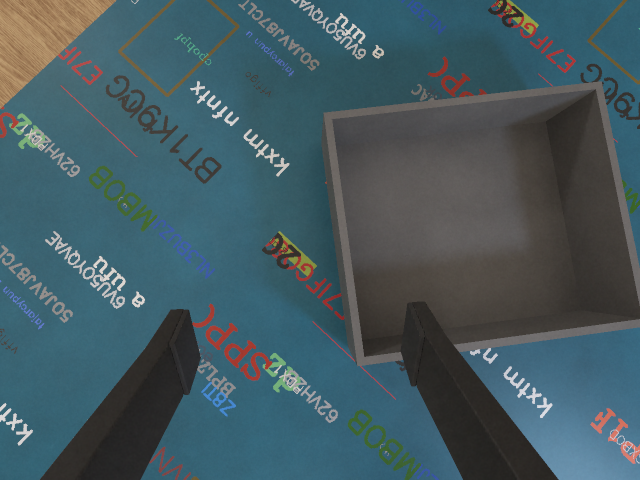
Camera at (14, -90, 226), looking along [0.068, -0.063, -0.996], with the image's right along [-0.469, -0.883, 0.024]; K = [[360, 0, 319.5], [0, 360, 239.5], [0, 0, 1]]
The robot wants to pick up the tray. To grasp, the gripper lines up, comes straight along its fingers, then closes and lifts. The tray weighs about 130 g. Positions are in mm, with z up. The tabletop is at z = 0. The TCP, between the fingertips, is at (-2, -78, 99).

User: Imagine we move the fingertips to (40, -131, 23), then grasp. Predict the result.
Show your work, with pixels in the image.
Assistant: Open fingertips: (289, 200) and (415, 197)
Their height above the table: 23 mm
Way in: clear.
The fingers overlap it by 34 mm from their tips.
Width at the pads: 6 mm
Once gripped, the pads press on it head-on.
Weight: about 130 g
Center of mass: (461, 225)
The pads can hold that.
Answer: It's held firmly, and lifts cleanly.
